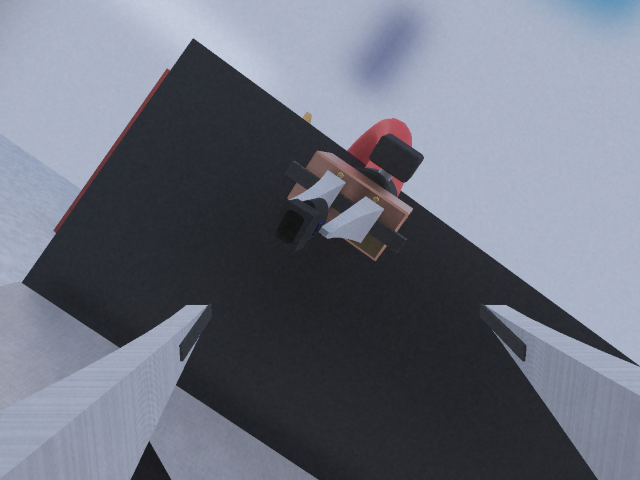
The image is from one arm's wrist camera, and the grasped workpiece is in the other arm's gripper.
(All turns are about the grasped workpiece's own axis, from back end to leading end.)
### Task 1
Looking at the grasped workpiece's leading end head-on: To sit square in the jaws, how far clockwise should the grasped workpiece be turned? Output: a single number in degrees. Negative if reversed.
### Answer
4

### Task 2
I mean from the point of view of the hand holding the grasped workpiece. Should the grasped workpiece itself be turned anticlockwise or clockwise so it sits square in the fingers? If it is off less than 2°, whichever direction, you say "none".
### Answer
anticlockwise

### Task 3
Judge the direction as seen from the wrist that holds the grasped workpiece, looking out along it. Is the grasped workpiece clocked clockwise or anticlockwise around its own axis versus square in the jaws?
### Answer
clockwise
